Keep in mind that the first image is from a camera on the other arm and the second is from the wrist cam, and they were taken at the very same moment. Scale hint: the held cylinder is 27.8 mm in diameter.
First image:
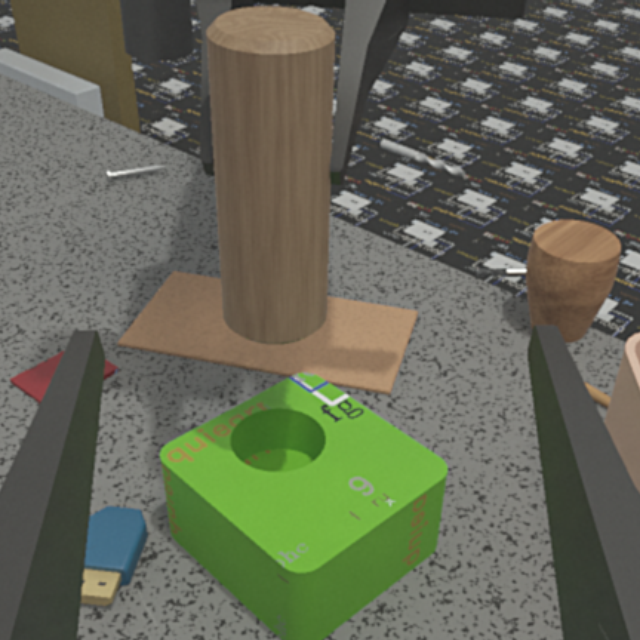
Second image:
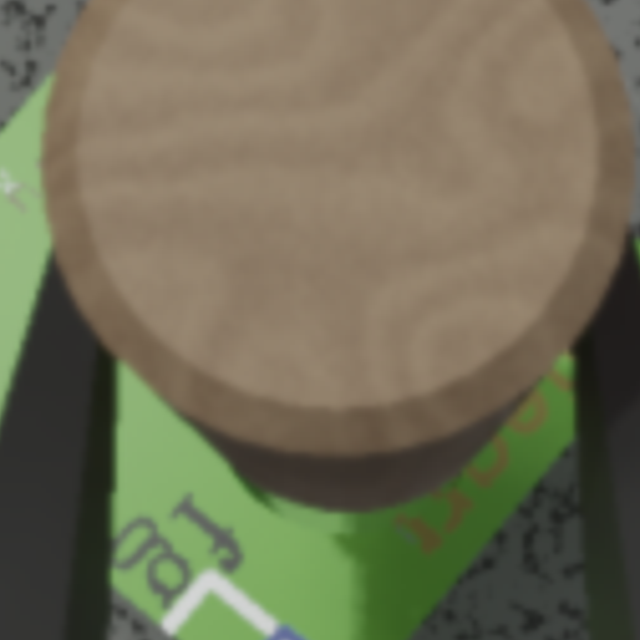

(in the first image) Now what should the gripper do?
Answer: It's lined up and straight, so push it straight in.
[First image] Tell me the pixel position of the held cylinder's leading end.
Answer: (275, 318)
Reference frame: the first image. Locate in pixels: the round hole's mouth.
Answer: (278, 438)
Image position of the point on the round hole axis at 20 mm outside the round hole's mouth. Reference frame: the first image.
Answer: (277, 386)
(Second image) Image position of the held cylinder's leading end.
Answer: (349, 343)
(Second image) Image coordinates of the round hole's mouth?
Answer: (348, 393)
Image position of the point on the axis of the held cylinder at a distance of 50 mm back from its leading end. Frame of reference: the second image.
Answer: (343, 243)
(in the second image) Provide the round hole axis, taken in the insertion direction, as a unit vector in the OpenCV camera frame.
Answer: [-0.03, 0.10, 0.99]
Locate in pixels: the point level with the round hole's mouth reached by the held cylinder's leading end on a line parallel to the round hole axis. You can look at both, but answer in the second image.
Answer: (349, 393)
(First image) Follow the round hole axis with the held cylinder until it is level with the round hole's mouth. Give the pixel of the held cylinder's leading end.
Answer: (278, 438)
